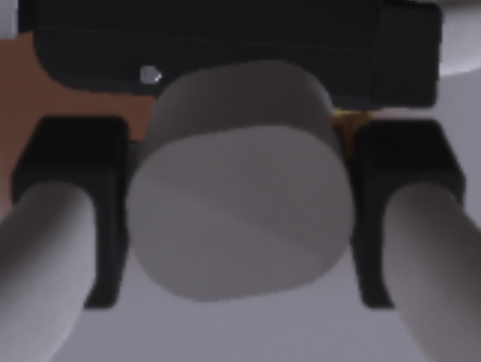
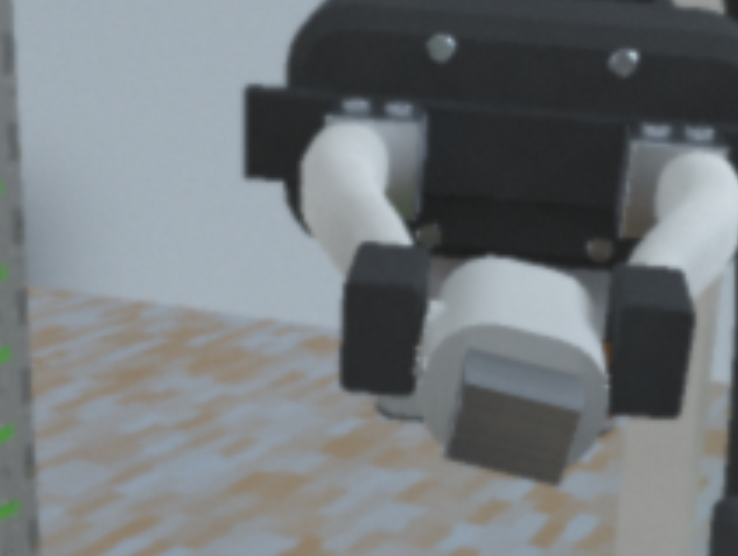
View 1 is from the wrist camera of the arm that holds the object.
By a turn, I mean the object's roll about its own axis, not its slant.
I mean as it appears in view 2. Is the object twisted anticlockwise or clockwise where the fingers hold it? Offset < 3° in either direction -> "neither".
Clockwise
